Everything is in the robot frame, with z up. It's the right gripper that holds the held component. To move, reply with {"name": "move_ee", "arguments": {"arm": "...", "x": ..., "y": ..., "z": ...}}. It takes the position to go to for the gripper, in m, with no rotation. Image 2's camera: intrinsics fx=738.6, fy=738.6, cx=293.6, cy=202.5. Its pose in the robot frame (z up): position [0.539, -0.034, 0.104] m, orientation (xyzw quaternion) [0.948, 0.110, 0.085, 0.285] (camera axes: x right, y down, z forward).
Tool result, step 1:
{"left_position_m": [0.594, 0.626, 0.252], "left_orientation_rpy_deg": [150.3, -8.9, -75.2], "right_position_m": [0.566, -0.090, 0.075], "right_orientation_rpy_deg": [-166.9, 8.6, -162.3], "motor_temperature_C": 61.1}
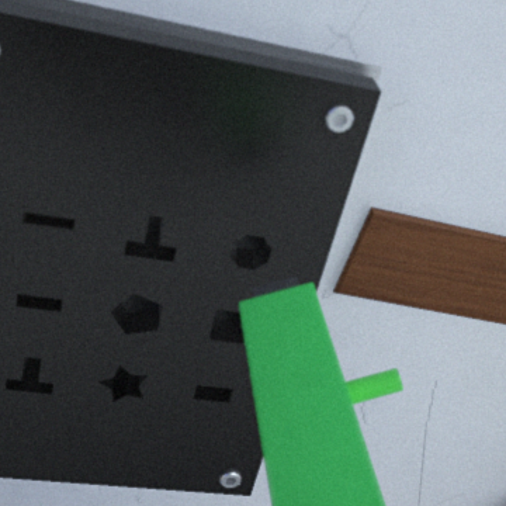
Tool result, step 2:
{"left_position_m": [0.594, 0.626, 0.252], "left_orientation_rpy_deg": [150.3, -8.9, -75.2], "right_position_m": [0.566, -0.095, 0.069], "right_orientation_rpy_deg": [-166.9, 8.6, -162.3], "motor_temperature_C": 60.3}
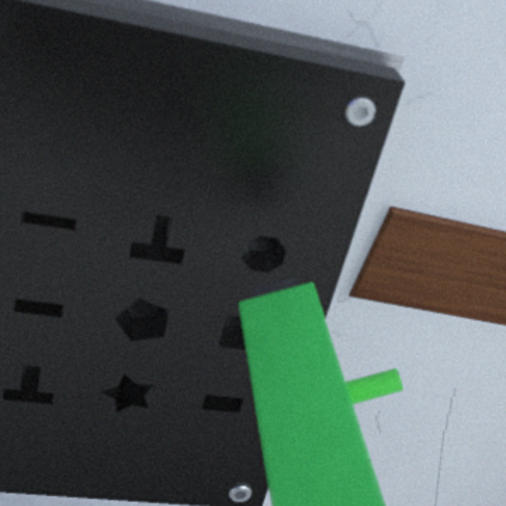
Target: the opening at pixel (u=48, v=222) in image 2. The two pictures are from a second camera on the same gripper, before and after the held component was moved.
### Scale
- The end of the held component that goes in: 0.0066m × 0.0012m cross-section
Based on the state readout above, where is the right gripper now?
[0.566, -0.095, 0.069]

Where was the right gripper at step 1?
[0.566, -0.090, 0.075]

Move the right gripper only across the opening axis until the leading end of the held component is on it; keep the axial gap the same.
{"name": "move_ee", "arguments": {"arm": "right", "x": 0.533, "y": -0.098, "z": 0.069}}
